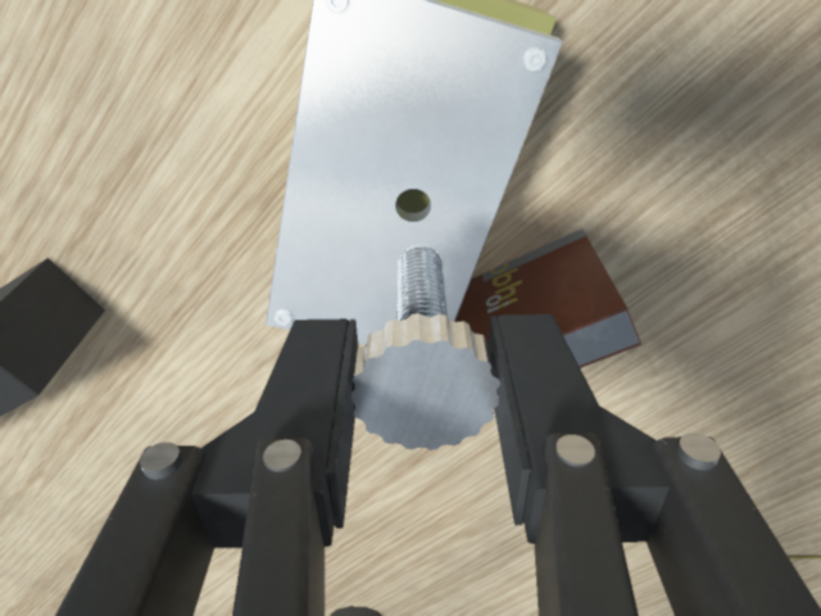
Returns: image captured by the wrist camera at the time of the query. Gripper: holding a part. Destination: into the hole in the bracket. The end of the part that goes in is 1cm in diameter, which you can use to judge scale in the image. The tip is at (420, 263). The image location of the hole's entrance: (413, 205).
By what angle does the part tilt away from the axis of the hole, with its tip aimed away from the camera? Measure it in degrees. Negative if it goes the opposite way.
0
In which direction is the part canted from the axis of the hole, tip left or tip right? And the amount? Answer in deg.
0 degrees
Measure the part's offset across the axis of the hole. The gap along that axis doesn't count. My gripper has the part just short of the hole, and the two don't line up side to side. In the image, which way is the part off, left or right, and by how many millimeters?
Right, 1.4 mm
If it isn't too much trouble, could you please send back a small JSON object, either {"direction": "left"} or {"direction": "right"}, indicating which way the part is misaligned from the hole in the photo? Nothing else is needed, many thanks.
{"direction": "right"}
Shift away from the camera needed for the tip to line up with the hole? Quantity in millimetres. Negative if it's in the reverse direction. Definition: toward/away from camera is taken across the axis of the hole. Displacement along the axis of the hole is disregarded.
5.5
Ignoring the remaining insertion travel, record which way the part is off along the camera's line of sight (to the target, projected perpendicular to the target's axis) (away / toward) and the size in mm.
Toward, 5.5 mm
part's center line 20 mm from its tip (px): (422, 316)
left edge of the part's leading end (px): (398, 264)
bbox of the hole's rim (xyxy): [395, 188, 431, 222]
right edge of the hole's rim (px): (431, 205)
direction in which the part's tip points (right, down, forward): [-0.01, -0.57, 0.82]
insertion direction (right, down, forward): [0.00, -0.57, 0.82]
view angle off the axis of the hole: 24 degrees
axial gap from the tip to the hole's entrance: 42.9 mm
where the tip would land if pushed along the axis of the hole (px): (417, 187)
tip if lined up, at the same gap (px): (414, 284)
